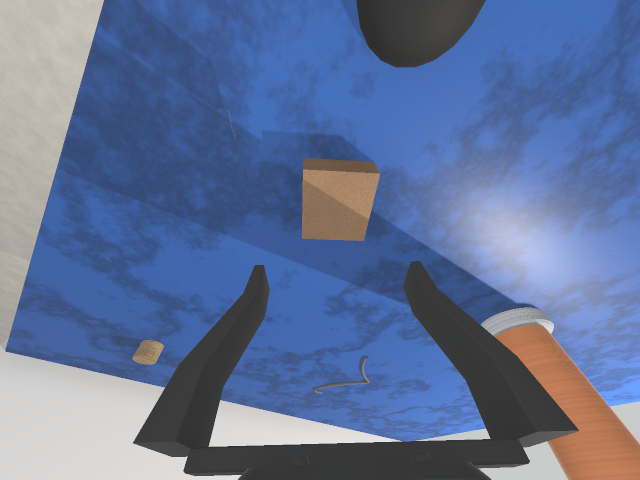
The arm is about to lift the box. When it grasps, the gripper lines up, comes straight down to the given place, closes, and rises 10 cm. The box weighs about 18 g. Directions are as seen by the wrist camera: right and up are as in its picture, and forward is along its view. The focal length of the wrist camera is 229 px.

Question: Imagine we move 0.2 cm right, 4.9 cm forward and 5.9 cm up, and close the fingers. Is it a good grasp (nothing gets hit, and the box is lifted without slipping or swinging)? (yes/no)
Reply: yes

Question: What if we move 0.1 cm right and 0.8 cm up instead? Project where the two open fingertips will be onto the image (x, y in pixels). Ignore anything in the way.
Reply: [268, 265] and [407, 261]

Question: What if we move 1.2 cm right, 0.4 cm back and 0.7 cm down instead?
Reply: [286, 290] and [429, 287]

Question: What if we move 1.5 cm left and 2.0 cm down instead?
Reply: [240, 311] and [380, 308]

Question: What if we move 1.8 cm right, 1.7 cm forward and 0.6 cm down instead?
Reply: [299, 283] and [423, 280]
